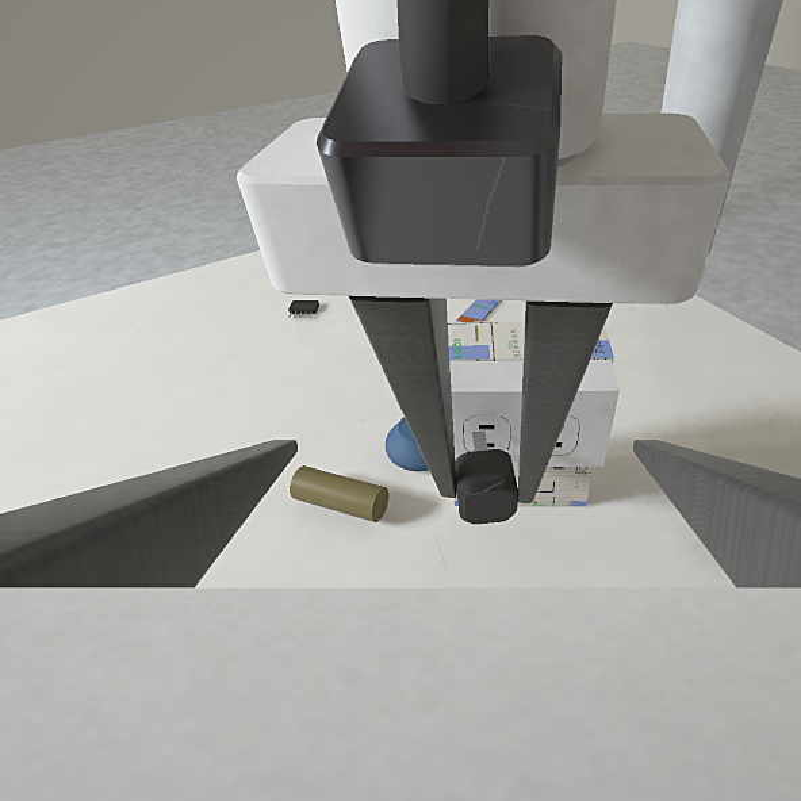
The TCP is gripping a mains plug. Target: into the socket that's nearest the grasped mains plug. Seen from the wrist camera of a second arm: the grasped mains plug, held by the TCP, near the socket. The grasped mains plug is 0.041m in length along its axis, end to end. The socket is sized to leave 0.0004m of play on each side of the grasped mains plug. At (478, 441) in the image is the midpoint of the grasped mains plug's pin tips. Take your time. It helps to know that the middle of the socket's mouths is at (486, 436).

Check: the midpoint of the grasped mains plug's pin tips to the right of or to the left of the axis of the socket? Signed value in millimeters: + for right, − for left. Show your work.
Tip at (478, 441), socket at (486, 436)
Gap along the axis ≈ 4.0 mm
Pushed straight in, it lands at (478, 435)
Its miss has a component of 8.0 px left
Scale that way ≈ 1.99 px/mm
Offset = 8.0 / 1.99 = 4.0 mm
Answer: -4.0
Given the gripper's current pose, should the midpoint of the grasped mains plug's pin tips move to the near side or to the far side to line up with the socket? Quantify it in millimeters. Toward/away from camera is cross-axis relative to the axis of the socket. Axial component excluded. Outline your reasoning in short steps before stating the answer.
Tip at (478, 441), socket at (486, 436)
Gap along the axis ≈ 4.0 mm
Pushed straight in, it lands at (478, 435)
Its miss has a component of 0.7 px to the near side
Scale that way ≈ 1.4 px/mm
Offset = 0.7 / 1.4 = 0.5 mm
Answer: 0.5 mm to the far side
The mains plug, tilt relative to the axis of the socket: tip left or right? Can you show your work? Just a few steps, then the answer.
Tip at (478, 441)
30 mm back along its center line: (485, 487)
If it were straight, that would be at (477, 488)
The difference has a component of 8.5 px right
At about 2.2 px/mm, that's 8.5 / 2.2 = 3.9 mm
Its back end leans asin(3.9 / 30) = 7° that way, so its tip points left
Answer: left
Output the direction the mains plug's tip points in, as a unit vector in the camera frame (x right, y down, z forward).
[-0.09, -0.68, 0.73]
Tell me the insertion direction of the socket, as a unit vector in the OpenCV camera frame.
[0.04, -0.69, 0.72]
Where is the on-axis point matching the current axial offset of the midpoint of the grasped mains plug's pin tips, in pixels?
(486, 441)
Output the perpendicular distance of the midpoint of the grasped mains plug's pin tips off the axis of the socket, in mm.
4.1
